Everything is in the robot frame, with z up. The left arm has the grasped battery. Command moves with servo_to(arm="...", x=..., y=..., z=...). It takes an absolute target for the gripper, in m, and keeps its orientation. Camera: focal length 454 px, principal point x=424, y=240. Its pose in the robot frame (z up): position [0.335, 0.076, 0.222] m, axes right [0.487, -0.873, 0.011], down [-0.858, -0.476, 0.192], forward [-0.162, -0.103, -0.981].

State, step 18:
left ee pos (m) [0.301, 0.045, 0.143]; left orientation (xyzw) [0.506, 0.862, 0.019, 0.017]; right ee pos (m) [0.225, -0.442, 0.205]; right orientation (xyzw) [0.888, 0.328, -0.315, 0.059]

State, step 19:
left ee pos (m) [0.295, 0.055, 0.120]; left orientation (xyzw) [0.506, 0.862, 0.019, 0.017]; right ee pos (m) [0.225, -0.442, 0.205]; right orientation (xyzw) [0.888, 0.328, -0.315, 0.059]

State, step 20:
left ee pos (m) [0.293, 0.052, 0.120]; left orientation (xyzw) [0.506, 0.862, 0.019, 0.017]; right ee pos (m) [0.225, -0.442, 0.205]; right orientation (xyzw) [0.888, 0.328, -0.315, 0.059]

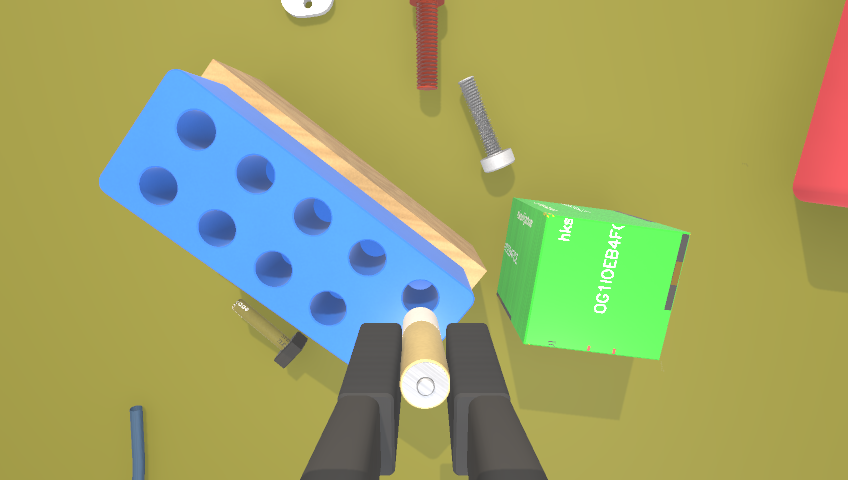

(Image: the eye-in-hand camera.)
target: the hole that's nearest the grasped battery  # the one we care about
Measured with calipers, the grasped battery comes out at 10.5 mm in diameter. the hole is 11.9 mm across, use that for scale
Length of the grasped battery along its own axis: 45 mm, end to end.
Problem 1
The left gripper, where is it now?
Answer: [0.293, 0.052, 0.120]
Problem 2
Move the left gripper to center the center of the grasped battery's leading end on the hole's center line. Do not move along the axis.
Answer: servo_to(arm="left", x=0.296, y=0.054, z=0.120)
